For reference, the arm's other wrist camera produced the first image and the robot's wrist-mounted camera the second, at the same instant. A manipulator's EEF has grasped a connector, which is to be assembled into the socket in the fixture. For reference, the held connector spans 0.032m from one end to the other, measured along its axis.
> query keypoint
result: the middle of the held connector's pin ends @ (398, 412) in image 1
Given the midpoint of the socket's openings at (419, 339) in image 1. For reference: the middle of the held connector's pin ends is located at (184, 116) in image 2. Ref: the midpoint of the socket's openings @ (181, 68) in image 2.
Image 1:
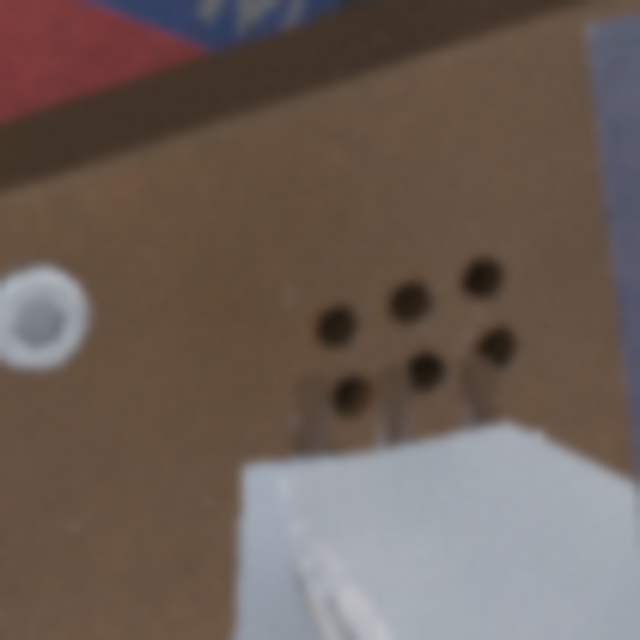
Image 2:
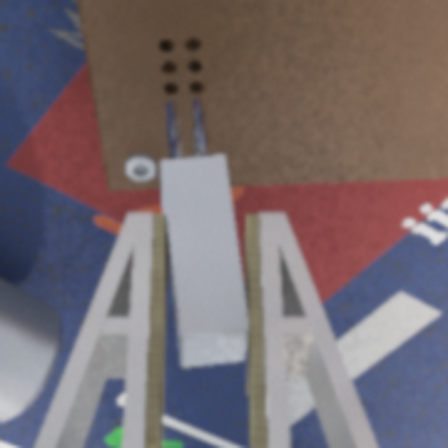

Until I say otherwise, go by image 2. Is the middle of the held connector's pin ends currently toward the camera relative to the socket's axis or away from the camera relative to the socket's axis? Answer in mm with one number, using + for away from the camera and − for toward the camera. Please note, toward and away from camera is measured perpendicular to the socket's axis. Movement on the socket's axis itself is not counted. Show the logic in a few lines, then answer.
Image 2: leading end at (184, 116), socket at (181, 68)
Image 1: leading end at (398, 412), socket at (419, 339)
Let g be the gap along the axis, d the offset away from image 2's camera, and s the offset to the right in image 2
s ≈ 0.5 mm
In image 2 it looks 6.2 mm out along the axis: 0.6 g + 0.8 d = 6.2
In image 1 it looks 1.4 mm out along the axis: 0.48 g - 0.55 d + 0.69 s = 1.4
Solving: g = 6.0 mm, d = 3.3 mm
Answer: 3.3
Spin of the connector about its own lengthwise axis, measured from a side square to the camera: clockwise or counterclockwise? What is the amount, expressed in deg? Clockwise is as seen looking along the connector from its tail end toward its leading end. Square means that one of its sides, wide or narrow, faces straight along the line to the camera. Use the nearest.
Clockwise, 4°
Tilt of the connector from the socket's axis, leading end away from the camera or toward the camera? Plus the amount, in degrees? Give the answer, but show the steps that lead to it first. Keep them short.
If it were straight, the connector would be seen about 39° from end-on
It's seen about 60° from end-on
Its tail end leans 60 - 39 = 21° away from the camera, so its leading end points toward the camera
Answer: Toward, 21°
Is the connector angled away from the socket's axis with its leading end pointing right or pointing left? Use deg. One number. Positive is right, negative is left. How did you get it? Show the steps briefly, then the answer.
Leading end at (184, 116)
30 mm back along its center line: (211, 331)
If it were straight, that would be at (178, 285)
The difference has a component of 36.5 px right
At about 8.62 px/mm, that's 36.5 / 8.62 = 4.2 mm
Its tail end leans asin(4.2 / 30) = 8° that way, so its leading end points left
Answer: -8
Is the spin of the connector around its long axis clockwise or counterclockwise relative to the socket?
Clockwise
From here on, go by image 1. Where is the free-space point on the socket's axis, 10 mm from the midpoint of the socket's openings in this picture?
(507, 416)
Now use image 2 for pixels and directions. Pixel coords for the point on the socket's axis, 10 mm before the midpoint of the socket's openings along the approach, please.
(180, 115)
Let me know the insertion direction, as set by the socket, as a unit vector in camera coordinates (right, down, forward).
[0.02, -0.71, 0.71]
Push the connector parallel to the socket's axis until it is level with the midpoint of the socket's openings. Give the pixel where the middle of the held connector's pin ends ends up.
(185, 88)
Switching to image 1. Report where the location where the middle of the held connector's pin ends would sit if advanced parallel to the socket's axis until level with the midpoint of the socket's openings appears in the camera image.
(350, 366)
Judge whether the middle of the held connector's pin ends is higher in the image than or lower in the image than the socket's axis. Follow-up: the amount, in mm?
Lower, 1.1 mm
